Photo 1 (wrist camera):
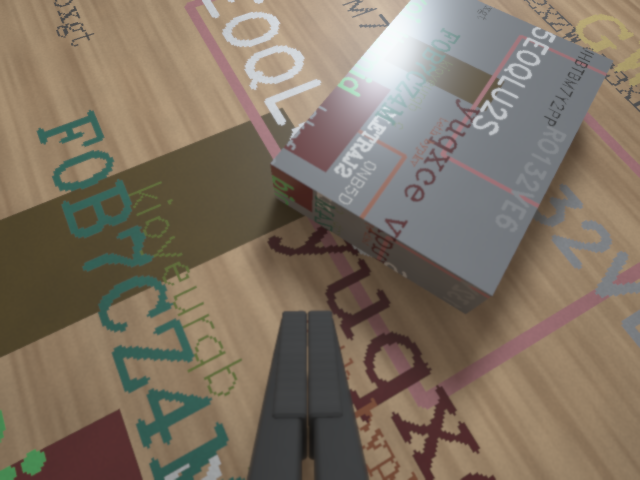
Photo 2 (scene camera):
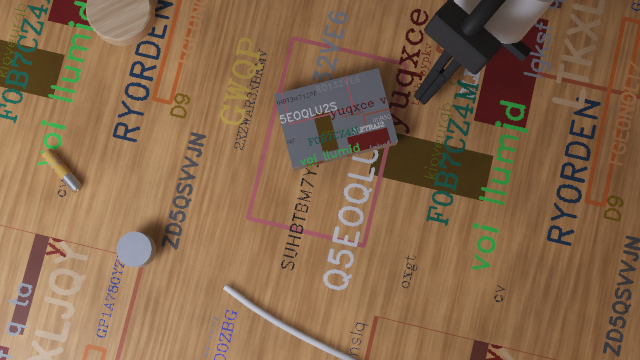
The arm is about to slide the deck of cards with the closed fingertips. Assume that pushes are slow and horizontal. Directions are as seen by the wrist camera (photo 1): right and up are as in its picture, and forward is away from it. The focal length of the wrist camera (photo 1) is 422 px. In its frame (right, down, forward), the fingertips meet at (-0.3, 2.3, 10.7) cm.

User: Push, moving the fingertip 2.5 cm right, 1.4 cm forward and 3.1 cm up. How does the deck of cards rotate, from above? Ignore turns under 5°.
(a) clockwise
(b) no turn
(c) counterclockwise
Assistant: b
